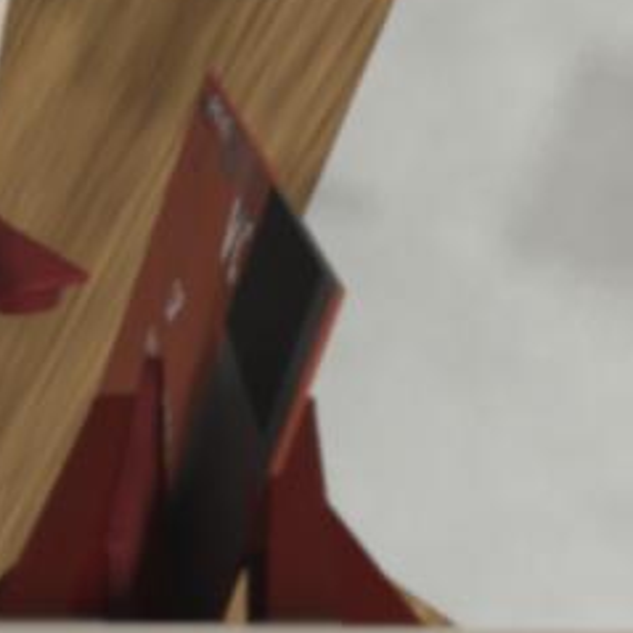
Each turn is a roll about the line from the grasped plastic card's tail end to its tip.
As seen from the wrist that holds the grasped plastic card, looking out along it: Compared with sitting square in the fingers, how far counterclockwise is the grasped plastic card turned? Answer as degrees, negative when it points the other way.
-19.1
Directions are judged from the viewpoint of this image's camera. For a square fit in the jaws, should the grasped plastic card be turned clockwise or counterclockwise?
Counterclockwise
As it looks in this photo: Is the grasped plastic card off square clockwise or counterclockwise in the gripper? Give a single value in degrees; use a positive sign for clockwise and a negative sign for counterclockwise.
+19.1
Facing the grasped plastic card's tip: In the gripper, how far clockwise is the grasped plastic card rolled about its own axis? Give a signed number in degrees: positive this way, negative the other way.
-19.1
